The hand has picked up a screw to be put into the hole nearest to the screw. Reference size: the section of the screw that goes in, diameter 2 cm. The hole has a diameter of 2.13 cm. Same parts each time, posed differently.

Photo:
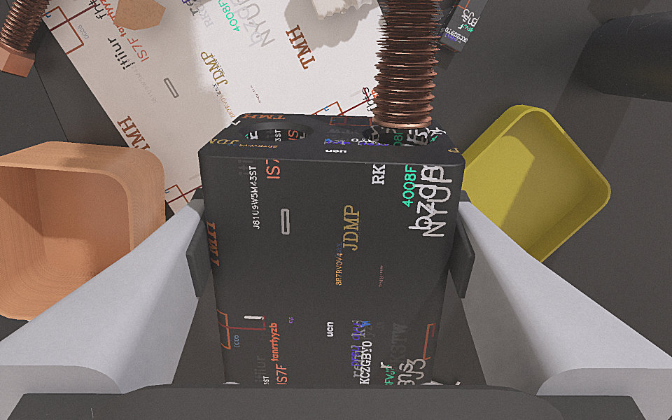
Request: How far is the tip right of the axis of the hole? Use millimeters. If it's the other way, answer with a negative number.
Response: 0.0
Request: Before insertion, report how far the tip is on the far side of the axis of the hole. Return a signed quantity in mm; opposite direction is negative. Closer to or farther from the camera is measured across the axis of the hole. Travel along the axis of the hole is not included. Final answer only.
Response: 0.0
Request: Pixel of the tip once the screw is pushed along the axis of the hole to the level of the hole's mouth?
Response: [399, 135]

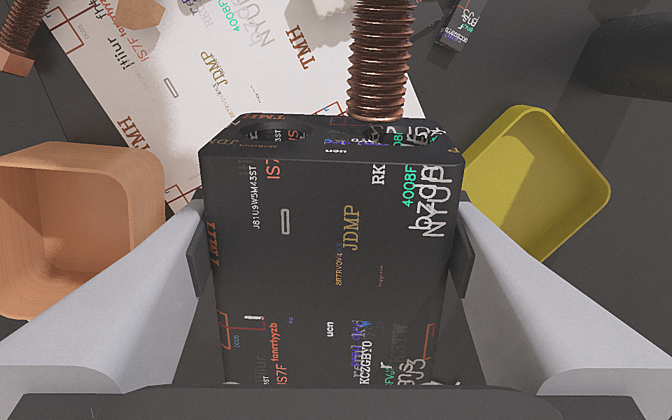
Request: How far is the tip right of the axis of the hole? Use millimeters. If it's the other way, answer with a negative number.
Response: -9.1
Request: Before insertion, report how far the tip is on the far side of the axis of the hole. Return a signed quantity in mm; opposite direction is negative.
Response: +3.2
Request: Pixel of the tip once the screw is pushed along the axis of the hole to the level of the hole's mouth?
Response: [373, 131]

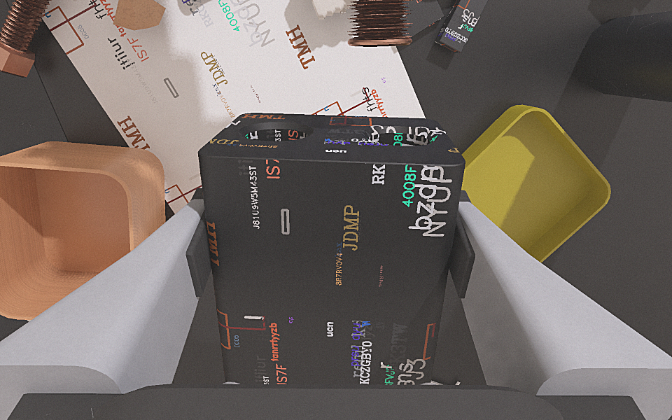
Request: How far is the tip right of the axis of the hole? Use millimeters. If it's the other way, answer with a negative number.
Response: -8.5
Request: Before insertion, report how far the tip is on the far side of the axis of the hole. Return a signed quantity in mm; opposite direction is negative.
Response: -3.1
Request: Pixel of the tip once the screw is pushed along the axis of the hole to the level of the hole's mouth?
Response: [373, 136]
